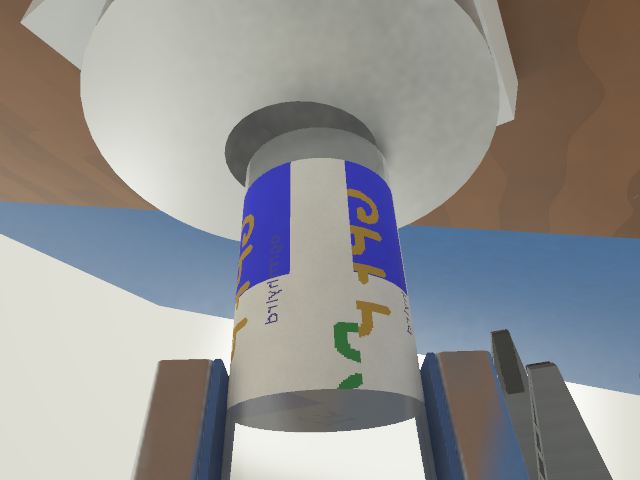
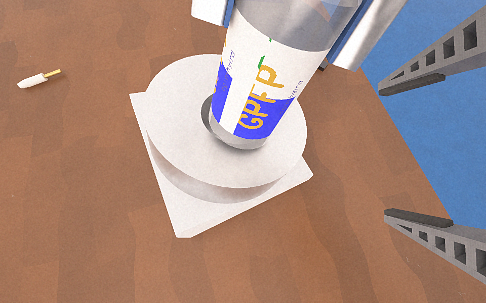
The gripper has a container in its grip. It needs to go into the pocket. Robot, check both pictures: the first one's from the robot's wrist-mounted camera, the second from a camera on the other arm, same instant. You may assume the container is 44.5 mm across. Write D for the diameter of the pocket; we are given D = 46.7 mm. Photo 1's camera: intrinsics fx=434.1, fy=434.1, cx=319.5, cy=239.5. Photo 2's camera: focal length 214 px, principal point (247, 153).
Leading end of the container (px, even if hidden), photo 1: (317, 176)
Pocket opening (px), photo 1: (302, 161)
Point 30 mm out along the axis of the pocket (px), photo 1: (300, 245)
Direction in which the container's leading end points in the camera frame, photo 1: [-0.03, -0.84, 0.55]
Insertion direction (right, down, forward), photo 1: [-0.01, -0.86, 0.51]
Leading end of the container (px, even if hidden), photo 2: (240, 123)
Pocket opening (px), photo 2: (234, 115)
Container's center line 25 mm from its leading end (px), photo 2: (252, 97)
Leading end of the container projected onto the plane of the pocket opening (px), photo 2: (240, 124)
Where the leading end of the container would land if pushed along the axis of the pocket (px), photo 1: (317, 173)
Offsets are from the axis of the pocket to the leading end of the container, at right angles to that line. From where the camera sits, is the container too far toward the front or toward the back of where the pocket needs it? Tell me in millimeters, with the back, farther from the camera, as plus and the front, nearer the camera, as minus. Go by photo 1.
+6.1 mm
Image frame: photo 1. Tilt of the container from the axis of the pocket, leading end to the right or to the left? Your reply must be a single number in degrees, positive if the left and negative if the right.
1
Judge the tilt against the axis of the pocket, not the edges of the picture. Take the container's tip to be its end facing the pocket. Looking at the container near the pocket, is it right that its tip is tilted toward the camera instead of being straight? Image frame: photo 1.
No
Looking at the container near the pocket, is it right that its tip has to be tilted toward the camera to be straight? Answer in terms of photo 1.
Yes
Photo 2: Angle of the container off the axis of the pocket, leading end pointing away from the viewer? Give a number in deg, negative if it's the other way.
-3
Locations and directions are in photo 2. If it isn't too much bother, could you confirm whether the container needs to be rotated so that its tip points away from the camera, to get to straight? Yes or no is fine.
Yes
